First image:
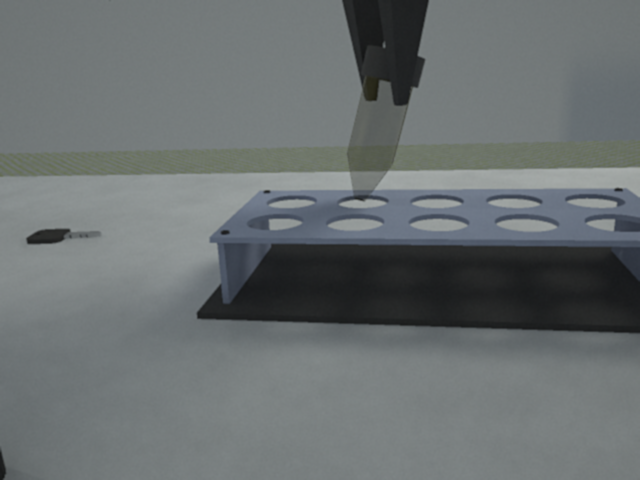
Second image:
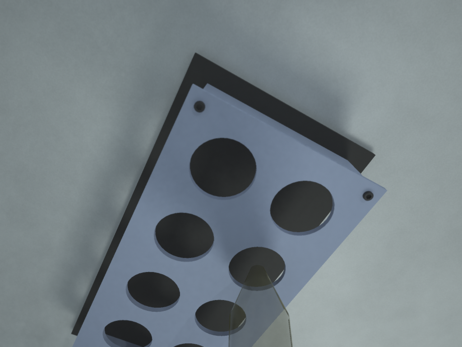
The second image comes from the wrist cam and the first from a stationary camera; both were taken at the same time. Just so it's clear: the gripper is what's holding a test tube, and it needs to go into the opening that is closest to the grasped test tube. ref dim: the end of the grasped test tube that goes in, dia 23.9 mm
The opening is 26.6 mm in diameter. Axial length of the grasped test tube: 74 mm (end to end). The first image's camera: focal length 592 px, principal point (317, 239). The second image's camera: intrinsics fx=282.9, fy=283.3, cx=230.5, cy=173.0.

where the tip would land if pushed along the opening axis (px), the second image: (257, 267)
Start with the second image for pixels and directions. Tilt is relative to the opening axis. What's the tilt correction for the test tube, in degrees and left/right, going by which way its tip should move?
3.1° left
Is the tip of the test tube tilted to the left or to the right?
The tip is tilted to the right.
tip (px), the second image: (257, 268)
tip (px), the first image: (359, 199)
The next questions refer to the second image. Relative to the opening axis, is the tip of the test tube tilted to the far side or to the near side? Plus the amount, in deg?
near side, 15.7°
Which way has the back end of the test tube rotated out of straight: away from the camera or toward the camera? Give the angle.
Away from the camera, 15.7°
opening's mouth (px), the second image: (256, 269)
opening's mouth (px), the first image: (362, 201)
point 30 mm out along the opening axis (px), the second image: (262, 328)
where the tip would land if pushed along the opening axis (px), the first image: (359, 201)
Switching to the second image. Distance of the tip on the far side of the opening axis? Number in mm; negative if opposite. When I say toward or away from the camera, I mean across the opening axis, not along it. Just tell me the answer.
-1.6
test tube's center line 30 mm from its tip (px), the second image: (260, 340)
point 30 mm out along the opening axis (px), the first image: (361, 142)
